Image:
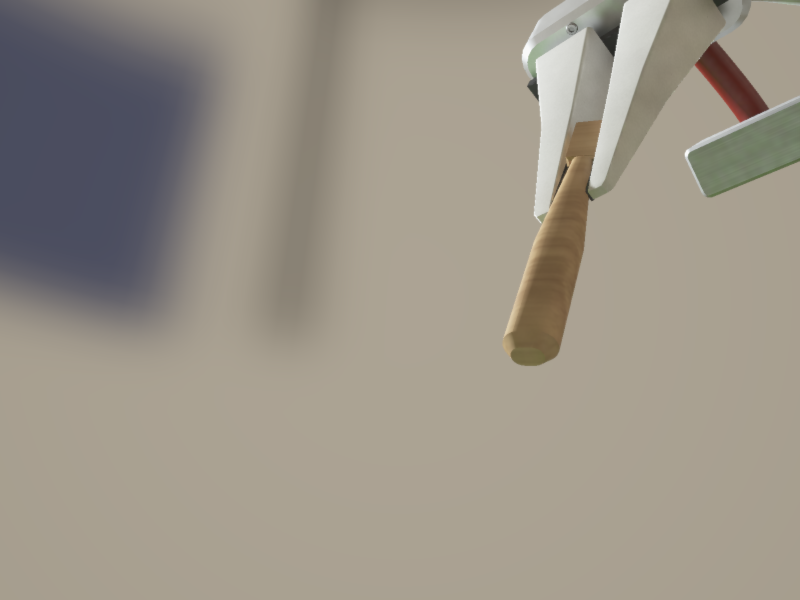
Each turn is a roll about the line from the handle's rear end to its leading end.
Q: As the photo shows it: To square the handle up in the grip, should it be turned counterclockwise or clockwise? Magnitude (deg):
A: 26.4 degrees counterclockwise
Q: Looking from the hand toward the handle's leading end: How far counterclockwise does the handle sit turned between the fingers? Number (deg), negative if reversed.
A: +26.4
